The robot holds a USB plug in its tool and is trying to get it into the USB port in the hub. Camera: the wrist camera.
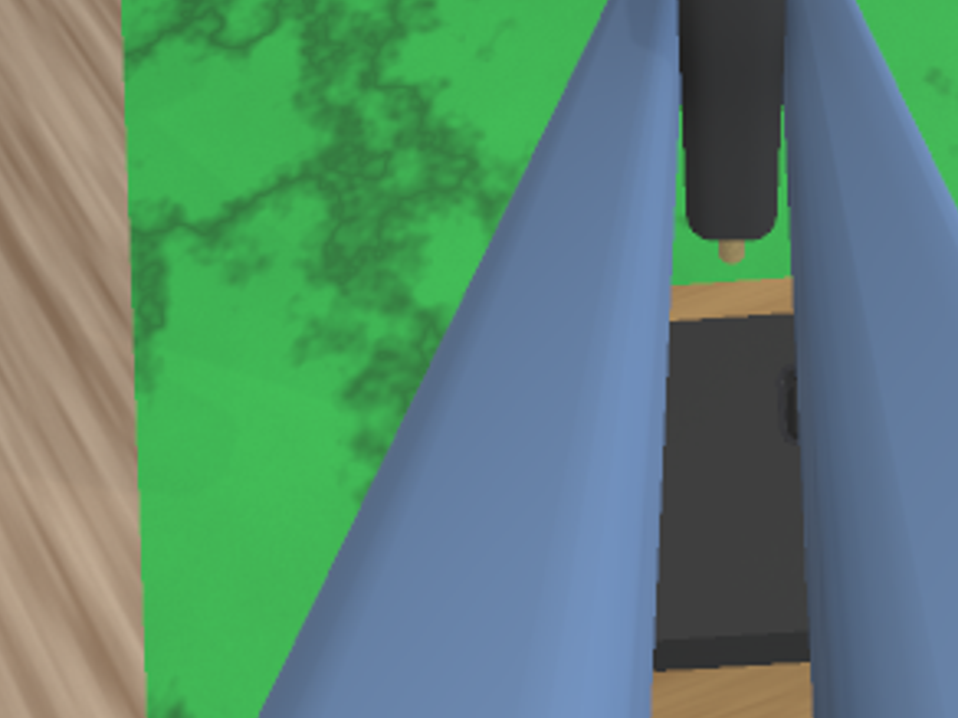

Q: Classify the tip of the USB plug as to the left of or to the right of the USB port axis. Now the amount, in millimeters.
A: 4.8 mm left
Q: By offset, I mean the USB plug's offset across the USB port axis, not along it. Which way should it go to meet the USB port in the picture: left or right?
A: Right
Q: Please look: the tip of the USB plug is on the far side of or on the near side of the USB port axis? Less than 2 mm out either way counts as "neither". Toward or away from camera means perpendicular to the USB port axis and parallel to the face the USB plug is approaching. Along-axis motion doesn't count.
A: Far side
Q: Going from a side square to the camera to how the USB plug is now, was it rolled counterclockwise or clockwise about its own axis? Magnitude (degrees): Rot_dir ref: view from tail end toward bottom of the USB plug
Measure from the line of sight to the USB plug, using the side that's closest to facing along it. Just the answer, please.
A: 0°
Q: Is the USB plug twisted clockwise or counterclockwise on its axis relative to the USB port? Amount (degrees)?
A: 2° clockwise
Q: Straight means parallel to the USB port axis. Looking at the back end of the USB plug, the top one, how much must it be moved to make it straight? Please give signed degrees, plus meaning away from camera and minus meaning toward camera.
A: -8°
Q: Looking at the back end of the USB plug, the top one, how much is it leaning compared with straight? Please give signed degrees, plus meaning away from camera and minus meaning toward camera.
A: +8°
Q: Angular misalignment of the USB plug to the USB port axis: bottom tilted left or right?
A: Left
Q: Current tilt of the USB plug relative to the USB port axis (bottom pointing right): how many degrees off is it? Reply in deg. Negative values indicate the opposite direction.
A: -5
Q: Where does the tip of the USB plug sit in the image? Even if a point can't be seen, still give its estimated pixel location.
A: (731, 229)
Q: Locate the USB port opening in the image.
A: (797, 403)
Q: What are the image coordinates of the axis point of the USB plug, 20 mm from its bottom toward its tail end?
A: (731, 97)
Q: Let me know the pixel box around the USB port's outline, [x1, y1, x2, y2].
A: [783, 369, 811, 439]
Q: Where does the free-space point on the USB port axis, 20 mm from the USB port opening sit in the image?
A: (792, 346)
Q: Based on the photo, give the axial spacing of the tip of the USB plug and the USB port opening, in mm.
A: 45.6
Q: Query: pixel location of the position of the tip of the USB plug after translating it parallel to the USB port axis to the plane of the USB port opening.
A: (756, 385)
